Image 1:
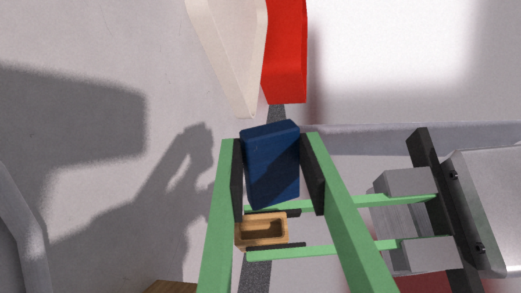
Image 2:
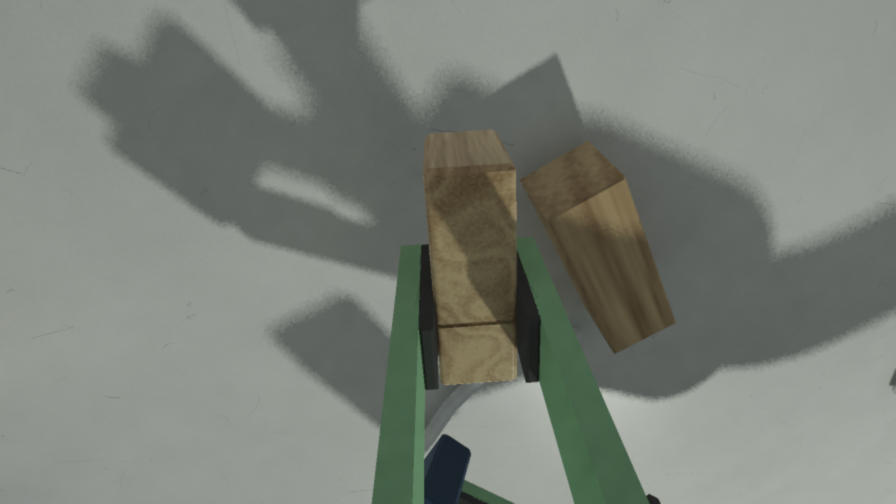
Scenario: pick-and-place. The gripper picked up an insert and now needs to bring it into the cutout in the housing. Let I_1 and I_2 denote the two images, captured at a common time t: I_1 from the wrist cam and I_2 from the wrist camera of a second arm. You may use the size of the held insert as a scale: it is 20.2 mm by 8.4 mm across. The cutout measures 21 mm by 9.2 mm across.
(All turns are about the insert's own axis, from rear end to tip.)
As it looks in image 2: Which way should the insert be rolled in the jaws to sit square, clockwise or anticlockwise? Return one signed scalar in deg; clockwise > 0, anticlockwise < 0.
-17
